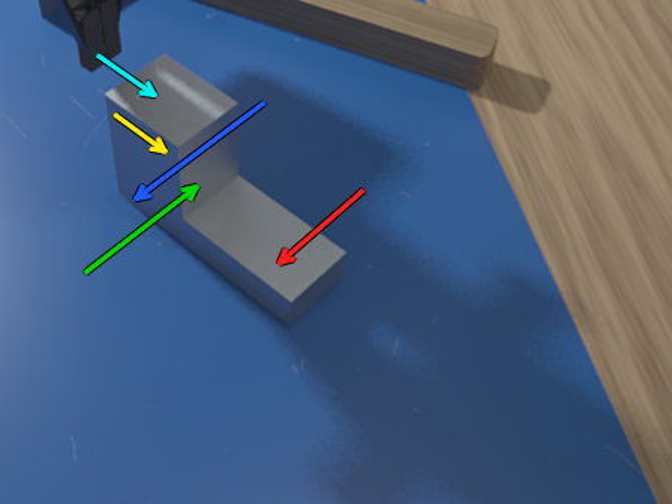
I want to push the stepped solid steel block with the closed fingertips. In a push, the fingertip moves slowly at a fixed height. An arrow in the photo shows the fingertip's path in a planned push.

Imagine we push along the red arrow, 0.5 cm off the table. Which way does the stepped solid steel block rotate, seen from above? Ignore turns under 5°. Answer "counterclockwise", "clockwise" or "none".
clockwise
